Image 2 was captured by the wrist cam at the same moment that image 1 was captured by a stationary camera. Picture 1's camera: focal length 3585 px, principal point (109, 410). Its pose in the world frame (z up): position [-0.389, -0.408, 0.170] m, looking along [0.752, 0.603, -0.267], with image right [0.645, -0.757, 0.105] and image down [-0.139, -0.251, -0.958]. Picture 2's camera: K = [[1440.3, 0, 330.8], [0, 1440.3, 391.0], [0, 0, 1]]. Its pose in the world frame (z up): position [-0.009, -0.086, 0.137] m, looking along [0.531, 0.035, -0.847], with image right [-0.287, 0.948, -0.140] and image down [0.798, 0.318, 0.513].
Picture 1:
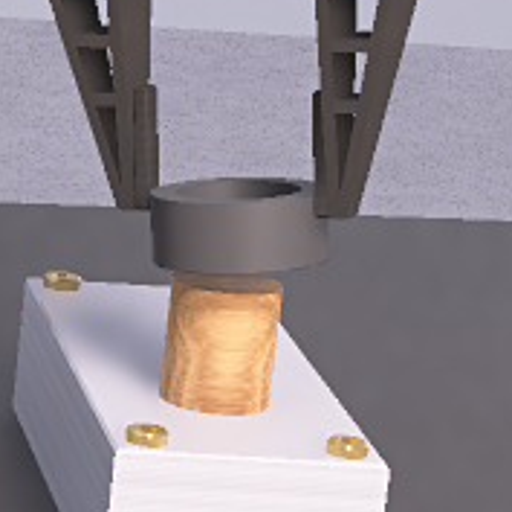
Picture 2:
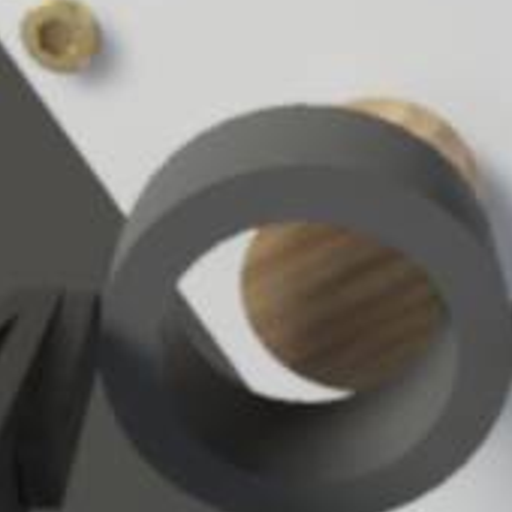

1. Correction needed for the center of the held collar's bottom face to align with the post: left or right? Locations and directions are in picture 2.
Right
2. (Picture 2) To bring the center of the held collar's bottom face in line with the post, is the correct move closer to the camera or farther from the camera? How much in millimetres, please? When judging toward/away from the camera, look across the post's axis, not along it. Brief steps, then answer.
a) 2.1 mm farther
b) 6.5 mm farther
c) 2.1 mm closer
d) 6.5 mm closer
Picture 2: leading end at (308, 283), post at (353, 294)
Picture 1: leading end at (240, 260), post at (227, 280)
Let g be the gap along the axis, d the offset away from picture 2's camera, and s the offset to the right in picture 2
s ≈ -3.3 mm
In picture 2 it looks 0.1 mm out along the axis: 0.47 g + 0.88 d + 0.03 s = 0.1
In picture 1 it looks 3.4 mm out along the axis: 0.97 g + 0.19 d + 0.13 s = 3.4
Solving: g = 4.4 mm, d = -2.1 mm
=> a
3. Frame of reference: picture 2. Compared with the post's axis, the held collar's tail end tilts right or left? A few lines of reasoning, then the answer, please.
Leading end at (308, 283)
10 mm back along its center line: (307, 353)
If it were straight, that would be at (284, 352)
The difference has a component of 22.1 px right
At about 15.4 px/mm, that's 22.1 / 15.4 = 1.4 mm
Its tail end leans asin(1.4 / 10) = 8° that way, so its leading end points left
=> Right
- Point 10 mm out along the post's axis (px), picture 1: (235, 217)
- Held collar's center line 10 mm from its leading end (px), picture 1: (238, 195)
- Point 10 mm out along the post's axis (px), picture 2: (334, 361)
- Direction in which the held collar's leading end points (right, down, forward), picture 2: [-0.01, -0.52, 0.85]
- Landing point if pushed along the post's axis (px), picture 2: (317, 257)
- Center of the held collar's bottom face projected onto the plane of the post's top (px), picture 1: (236, 287)
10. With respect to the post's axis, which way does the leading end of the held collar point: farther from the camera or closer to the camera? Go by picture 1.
Closer
